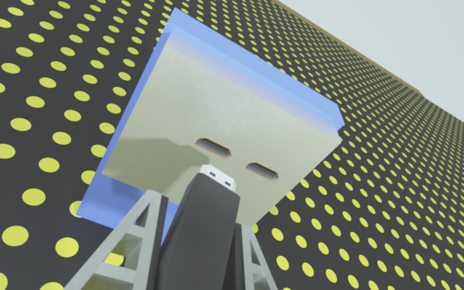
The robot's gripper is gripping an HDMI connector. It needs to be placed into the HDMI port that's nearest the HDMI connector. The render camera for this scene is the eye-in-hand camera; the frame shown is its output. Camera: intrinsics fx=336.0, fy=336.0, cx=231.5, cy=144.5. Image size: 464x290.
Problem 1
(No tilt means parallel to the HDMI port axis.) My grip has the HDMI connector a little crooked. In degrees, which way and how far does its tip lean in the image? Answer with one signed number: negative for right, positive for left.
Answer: -8°

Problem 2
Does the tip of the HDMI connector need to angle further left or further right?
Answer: Further left

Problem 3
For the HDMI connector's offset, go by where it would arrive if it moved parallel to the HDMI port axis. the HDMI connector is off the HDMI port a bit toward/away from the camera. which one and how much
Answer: away, 1 mm

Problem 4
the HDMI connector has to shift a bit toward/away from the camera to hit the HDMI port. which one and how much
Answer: toward, 1 mm

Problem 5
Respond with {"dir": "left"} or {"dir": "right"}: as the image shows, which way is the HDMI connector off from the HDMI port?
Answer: {"dir": "right"}

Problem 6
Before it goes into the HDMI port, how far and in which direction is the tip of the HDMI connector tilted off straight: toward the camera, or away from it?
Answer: 7° away from the camera

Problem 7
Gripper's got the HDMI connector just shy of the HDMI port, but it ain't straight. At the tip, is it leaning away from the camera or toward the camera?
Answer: Away

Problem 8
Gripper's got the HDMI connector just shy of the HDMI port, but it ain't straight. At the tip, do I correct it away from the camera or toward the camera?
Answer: Toward
